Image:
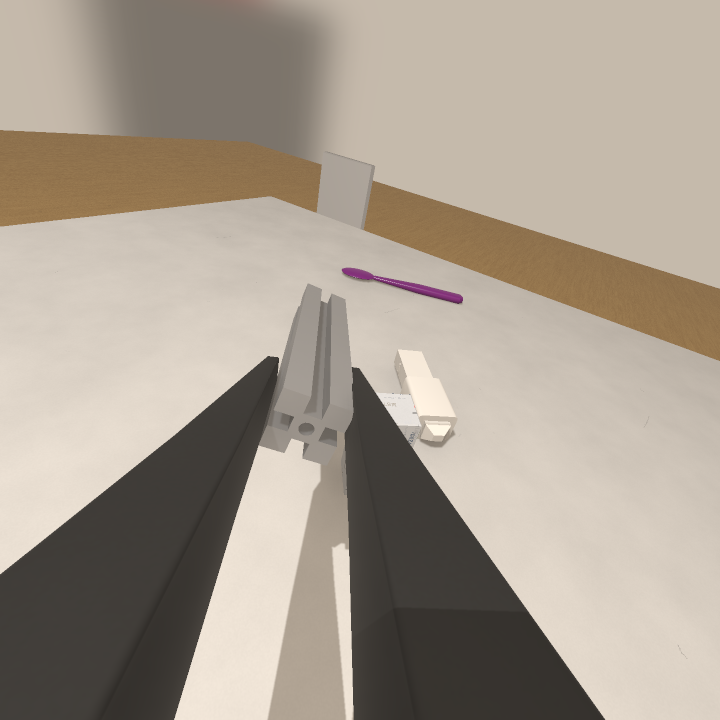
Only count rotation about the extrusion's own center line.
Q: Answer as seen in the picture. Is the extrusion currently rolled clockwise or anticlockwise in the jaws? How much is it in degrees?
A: clockwise, 15 degrees
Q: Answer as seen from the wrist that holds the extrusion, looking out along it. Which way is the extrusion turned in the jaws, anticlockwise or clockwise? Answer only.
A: clockwise
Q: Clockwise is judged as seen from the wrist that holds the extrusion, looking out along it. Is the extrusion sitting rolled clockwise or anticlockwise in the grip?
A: clockwise
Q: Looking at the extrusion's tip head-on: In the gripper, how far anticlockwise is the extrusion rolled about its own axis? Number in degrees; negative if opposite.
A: +15
